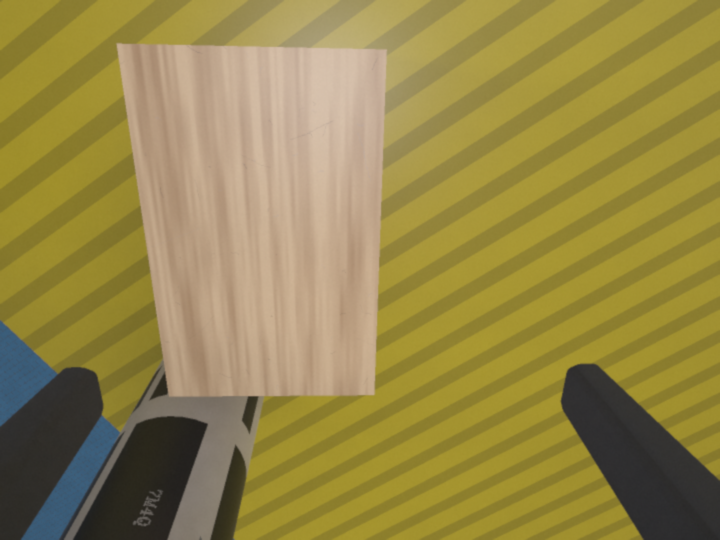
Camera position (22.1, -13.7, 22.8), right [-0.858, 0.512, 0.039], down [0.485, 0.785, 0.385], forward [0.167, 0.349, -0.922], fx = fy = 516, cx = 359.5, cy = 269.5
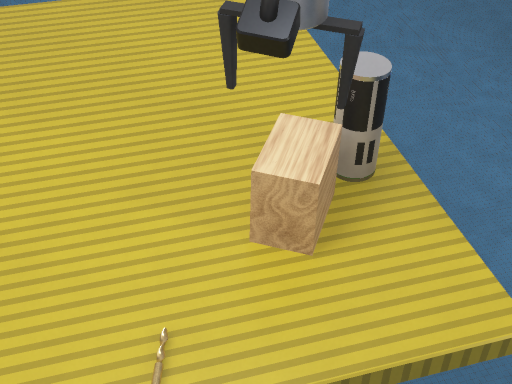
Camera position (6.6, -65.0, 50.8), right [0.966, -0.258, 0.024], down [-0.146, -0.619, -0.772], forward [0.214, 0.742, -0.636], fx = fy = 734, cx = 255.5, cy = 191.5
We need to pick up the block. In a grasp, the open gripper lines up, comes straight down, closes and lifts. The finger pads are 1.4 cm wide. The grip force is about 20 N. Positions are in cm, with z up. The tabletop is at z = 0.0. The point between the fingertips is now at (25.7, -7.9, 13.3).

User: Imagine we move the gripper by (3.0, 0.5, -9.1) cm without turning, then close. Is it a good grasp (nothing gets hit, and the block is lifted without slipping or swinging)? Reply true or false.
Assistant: true

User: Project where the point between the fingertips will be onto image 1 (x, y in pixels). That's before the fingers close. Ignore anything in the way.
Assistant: (281, 294)
